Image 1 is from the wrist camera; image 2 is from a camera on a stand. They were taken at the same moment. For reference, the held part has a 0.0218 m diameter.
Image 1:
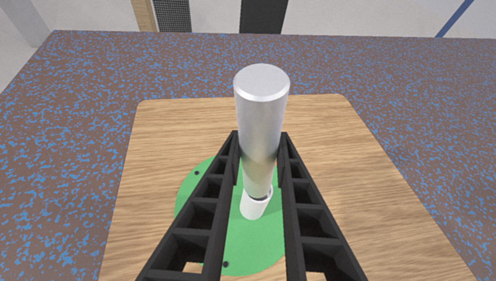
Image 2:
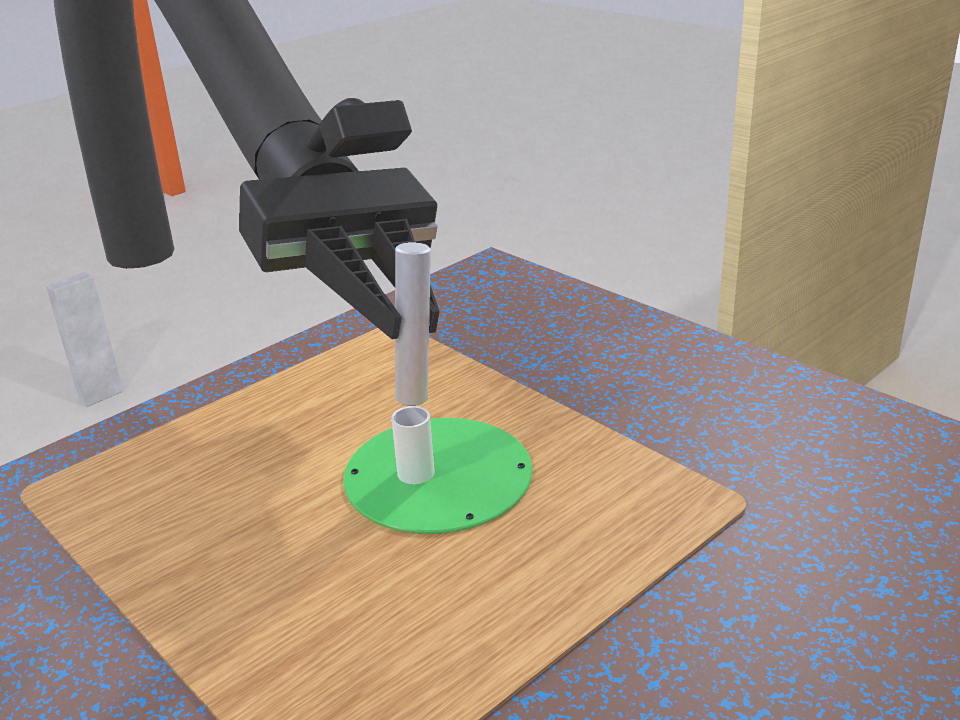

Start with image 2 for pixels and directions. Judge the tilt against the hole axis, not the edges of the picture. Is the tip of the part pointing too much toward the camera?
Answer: Yes
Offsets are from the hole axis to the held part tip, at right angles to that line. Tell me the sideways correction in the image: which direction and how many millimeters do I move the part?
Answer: Left, 1.6 mm
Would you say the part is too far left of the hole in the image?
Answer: No
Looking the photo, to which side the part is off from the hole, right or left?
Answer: Right
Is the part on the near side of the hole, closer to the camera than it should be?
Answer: No
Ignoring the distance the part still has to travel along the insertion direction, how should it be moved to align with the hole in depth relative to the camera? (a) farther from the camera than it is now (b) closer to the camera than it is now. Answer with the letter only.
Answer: b
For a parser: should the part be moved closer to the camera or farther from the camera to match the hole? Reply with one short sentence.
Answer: It should be moved closer to the camera.
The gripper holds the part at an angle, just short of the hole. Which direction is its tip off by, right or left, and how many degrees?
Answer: Left, 5 degrees
